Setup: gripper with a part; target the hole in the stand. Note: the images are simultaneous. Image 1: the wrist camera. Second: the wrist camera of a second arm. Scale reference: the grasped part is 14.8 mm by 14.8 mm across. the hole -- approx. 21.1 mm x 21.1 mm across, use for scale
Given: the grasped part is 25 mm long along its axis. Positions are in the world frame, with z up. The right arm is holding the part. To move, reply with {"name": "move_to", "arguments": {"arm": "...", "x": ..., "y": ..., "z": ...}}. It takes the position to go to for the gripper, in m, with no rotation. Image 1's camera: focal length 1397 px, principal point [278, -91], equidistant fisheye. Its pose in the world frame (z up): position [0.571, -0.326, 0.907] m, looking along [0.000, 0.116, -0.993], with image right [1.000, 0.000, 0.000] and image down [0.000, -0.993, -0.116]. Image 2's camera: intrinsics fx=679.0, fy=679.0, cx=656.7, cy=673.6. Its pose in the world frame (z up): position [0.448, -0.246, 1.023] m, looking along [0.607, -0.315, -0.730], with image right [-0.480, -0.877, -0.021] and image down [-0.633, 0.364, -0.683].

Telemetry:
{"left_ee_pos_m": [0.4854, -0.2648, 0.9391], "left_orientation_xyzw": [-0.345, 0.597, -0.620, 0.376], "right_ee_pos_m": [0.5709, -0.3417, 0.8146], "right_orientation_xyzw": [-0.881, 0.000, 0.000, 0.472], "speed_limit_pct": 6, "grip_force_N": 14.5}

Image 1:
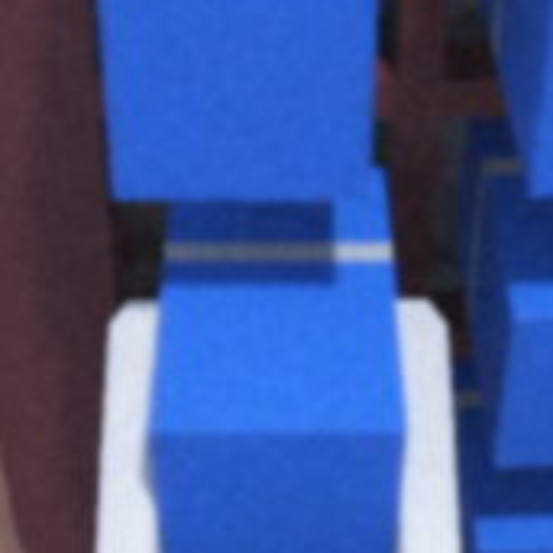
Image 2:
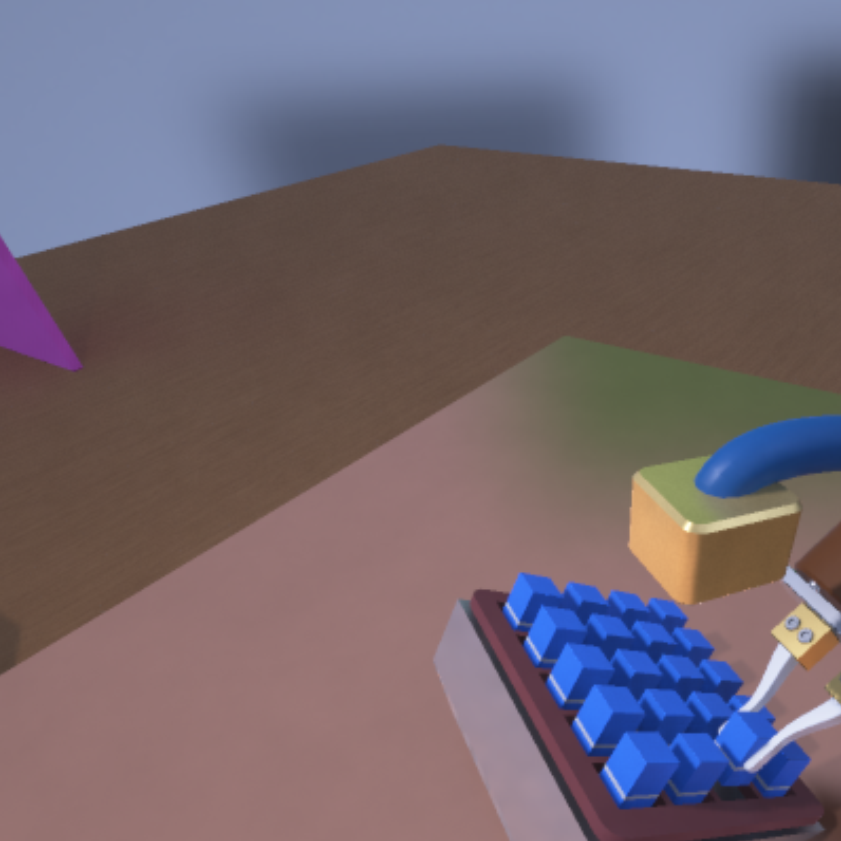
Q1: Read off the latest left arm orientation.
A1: [-0.345, 0.597, -0.620, 0.376]
